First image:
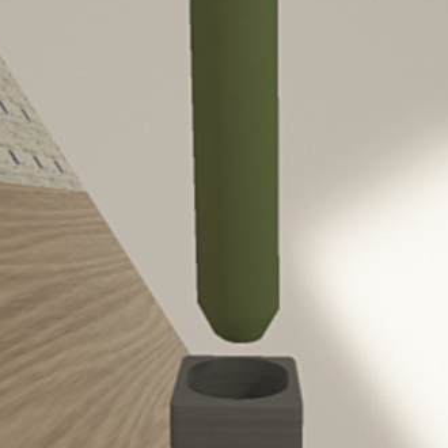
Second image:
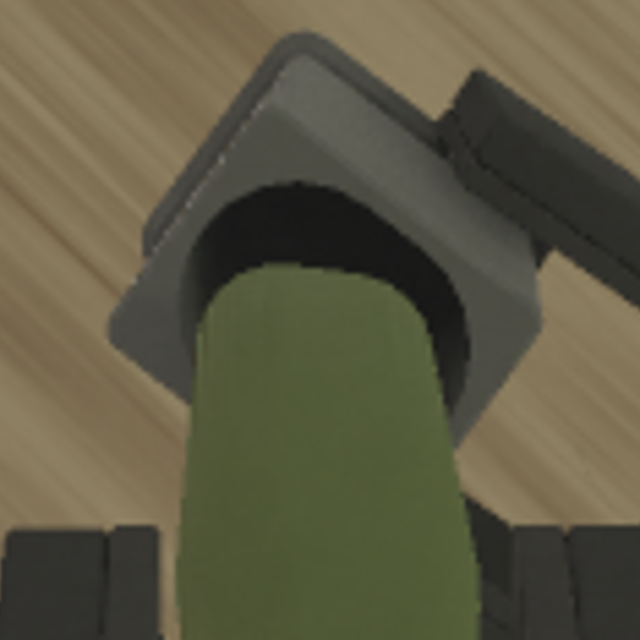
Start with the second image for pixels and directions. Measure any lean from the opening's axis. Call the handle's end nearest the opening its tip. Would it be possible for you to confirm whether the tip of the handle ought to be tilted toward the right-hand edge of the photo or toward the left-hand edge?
It ought to be tilted toward the right-hand edge.
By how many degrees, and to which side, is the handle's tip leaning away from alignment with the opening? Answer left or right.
3 degrees, left
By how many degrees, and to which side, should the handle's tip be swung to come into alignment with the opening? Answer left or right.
3 degrees, right
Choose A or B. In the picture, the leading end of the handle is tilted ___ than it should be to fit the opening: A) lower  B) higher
B
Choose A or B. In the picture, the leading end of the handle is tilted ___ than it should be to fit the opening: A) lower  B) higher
B
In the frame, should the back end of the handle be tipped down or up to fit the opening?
up
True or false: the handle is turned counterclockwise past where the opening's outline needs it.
True
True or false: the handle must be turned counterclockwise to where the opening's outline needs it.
False
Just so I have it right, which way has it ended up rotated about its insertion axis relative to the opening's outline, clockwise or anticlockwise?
Anticlockwise
